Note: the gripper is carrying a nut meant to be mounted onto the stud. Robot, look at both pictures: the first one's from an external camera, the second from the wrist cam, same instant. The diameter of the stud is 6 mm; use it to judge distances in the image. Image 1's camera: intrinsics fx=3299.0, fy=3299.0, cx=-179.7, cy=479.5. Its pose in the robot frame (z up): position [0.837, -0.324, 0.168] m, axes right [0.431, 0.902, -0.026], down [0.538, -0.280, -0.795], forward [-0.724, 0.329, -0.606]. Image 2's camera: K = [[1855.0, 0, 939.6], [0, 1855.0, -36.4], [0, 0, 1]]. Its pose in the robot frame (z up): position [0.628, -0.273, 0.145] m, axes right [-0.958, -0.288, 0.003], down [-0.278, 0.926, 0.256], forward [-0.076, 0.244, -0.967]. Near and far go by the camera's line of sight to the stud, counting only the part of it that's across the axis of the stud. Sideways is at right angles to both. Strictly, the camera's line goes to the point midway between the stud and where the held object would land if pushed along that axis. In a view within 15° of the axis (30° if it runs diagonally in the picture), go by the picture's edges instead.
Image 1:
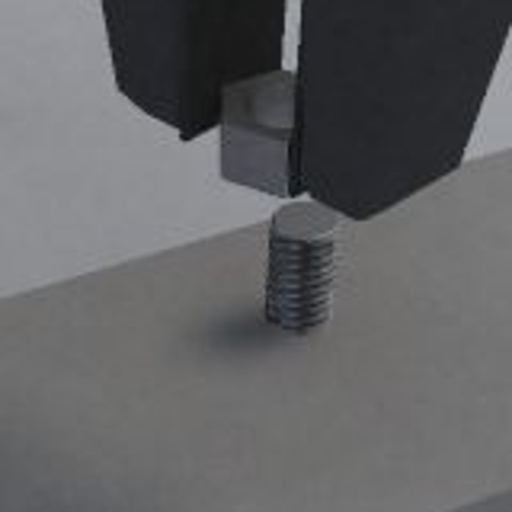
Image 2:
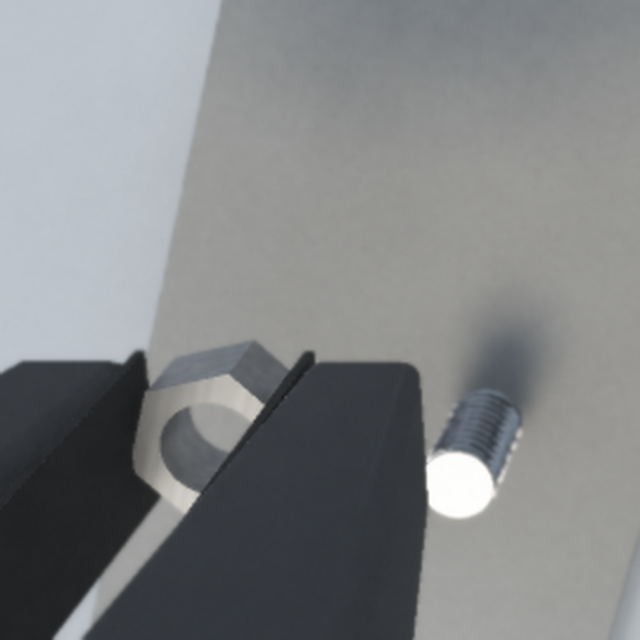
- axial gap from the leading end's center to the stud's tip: 16.2 mm
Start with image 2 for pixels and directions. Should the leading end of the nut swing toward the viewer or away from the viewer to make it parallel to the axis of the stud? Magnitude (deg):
0 degrees
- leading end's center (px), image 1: (281, 163)
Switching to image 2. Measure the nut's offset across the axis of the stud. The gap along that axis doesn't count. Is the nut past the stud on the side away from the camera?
No
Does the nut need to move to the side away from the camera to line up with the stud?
Yes
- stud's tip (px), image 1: (305, 218)
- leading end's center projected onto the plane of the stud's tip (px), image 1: (269, 336)
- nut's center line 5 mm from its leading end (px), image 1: (285, 106)
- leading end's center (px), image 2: (240, 410)
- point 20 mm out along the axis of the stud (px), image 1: (321, 8)
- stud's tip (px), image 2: (456, 485)
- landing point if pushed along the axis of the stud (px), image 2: (318, 305)
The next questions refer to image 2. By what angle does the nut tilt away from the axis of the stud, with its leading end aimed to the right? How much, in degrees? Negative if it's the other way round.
0
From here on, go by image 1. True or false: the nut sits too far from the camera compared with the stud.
False
